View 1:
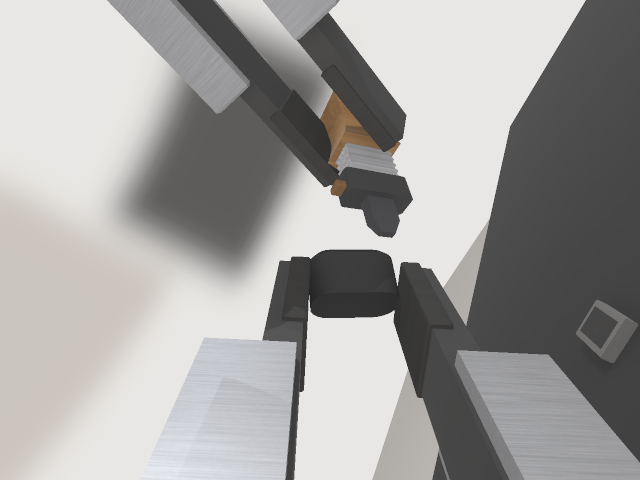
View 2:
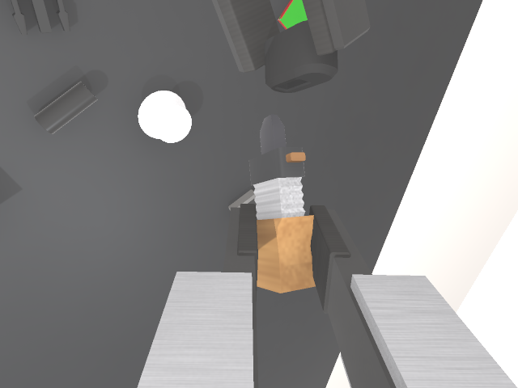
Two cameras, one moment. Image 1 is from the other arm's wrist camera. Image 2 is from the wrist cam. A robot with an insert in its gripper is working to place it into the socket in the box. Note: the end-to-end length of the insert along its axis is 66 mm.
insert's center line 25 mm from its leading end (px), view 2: (276, 179)
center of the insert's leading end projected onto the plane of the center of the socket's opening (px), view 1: (391, 257)
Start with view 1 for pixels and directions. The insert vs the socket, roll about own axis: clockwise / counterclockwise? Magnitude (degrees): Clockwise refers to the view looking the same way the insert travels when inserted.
15 deg counterclockwise
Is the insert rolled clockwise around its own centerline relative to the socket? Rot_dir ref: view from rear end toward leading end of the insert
no
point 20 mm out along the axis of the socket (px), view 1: (351, 213)
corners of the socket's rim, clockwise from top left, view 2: (276, 88), (298, 79), (309, 83), (286, 91)
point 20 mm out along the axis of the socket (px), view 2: (294, 138)
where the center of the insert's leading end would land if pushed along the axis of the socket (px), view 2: (269, 92)
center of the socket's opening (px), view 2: (292, 85)
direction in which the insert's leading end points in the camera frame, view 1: [0.15, 0.80, -0.58]
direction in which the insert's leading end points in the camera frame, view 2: [-0.09, -0.99, 0.07]
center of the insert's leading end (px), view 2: (270, 116)
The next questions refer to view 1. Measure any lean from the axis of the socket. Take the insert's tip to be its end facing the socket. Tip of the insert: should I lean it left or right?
Left.
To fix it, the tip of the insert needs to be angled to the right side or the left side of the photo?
It needs to be angled to the left side.
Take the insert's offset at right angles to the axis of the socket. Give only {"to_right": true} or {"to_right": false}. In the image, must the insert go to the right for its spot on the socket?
{"to_right": false}
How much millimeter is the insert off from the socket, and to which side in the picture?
11.1 mm to the right
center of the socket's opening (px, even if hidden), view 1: (358, 259)
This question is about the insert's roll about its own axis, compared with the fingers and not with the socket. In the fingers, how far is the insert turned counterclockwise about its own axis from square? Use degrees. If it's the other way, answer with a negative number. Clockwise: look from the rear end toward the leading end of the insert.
-25
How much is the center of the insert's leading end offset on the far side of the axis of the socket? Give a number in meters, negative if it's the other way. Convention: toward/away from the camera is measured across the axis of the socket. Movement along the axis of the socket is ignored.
0.0027
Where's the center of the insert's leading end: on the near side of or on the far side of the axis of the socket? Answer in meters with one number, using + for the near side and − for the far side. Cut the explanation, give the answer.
-0.0027
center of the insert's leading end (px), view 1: (387, 234)
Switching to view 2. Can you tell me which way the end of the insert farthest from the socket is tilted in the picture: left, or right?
Right
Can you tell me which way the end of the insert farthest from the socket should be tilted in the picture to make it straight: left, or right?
Left
